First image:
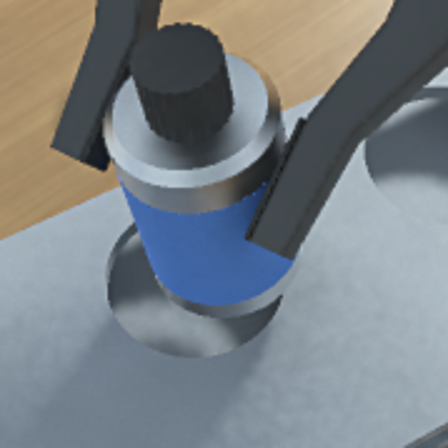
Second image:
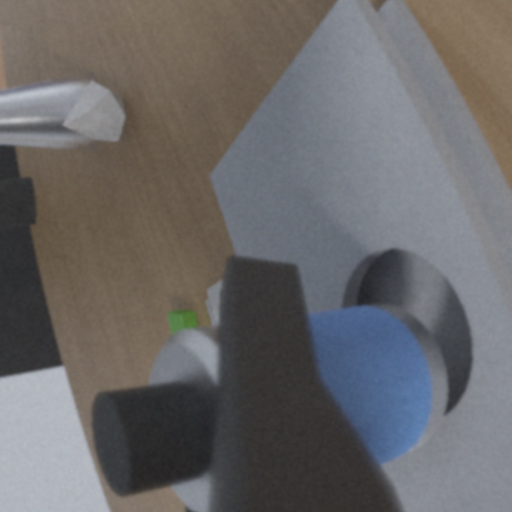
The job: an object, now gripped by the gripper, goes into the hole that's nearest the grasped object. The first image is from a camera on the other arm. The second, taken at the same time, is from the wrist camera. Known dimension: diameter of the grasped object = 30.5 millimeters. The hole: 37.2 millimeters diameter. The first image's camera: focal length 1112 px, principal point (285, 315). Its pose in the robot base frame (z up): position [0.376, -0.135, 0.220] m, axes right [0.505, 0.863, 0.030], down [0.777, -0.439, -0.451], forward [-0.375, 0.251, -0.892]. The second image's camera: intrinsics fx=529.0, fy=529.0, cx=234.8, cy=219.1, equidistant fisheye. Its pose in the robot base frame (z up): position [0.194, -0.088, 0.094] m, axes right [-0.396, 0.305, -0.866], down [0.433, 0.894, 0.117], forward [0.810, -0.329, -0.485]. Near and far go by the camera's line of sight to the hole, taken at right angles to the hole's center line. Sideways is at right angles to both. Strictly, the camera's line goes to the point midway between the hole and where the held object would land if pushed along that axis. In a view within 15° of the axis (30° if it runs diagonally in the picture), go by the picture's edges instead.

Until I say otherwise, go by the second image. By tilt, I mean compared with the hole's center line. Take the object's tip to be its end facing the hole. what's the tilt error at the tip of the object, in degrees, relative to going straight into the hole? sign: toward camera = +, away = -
-7°
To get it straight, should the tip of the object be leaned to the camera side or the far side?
Lean it 7° to the camera side.
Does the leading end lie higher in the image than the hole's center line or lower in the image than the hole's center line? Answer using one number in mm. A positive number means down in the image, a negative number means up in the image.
6.9
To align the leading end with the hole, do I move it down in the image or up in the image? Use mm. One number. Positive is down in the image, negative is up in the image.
-6.9
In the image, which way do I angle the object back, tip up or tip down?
Tip up
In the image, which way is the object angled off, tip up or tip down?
Tip down
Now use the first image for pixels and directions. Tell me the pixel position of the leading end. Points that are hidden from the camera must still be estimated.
(228, 258)
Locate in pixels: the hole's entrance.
(195, 276)
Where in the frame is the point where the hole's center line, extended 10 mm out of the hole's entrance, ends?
(193, 251)
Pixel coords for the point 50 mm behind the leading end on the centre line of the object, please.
(185, 92)
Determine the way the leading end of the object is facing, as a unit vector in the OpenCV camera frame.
[0.10, 0.50, 0.86]
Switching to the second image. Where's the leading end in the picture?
(390, 377)
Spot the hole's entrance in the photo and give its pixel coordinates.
(399, 338)
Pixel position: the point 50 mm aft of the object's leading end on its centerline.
(161, 435)
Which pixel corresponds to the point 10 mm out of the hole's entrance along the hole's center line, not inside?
(364, 351)
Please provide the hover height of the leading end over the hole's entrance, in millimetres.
4.4 mm
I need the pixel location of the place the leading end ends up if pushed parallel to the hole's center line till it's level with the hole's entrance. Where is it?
(405, 371)
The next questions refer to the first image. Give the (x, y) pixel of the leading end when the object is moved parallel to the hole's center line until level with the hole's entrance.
(229, 268)
